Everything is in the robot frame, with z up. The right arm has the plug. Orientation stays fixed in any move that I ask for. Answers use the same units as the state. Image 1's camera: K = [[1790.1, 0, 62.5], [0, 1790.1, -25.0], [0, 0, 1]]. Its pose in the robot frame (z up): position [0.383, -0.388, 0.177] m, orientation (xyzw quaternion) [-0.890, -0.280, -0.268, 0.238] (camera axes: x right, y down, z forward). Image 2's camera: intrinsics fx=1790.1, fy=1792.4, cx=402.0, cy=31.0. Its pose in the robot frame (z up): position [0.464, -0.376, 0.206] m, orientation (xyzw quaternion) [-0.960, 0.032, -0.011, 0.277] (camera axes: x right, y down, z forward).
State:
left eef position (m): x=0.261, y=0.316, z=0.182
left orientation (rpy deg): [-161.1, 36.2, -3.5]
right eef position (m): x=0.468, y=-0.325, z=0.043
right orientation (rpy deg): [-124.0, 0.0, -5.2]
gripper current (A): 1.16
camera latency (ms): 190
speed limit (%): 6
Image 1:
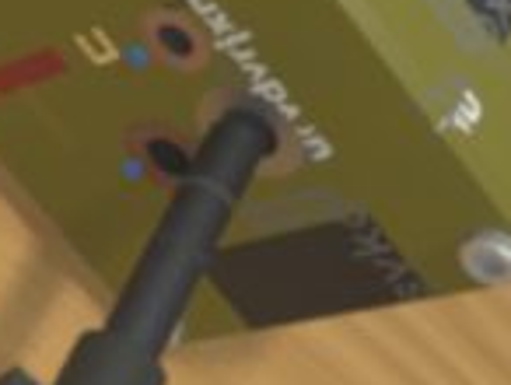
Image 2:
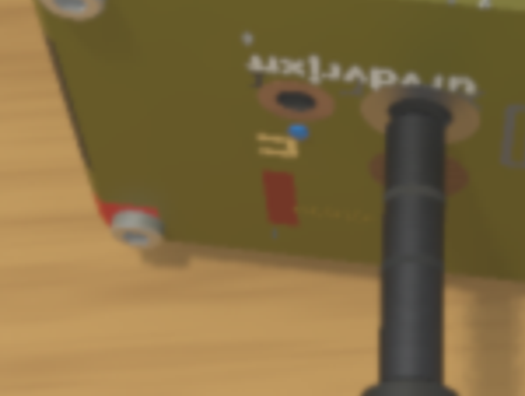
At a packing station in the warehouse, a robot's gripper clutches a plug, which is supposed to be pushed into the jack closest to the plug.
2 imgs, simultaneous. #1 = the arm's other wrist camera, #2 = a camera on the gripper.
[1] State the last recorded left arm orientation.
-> [-161.1, 36.2, -3.5]

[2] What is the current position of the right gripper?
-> x=0.468, y=-0.325, z=0.043

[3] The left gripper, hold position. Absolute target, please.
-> x=0.261, y=0.316, z=0.182
